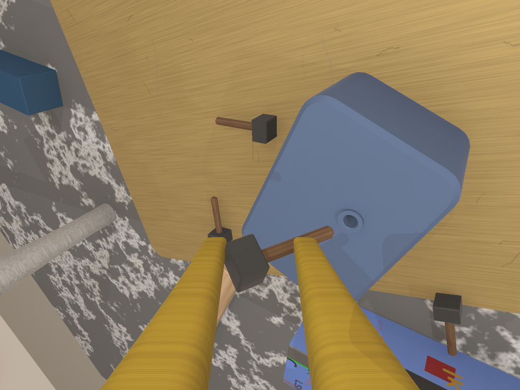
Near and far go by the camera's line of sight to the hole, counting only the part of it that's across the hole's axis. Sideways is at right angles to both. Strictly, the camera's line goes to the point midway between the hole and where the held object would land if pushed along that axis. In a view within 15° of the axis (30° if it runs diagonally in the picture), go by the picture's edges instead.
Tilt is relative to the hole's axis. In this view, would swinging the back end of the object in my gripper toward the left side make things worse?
Yes
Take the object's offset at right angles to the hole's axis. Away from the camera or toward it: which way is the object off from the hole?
toward
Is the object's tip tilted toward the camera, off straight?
Yes.
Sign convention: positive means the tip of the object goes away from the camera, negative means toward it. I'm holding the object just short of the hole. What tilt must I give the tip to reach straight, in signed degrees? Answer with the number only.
16
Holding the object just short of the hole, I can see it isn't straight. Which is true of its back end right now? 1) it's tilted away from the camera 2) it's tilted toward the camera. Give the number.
1
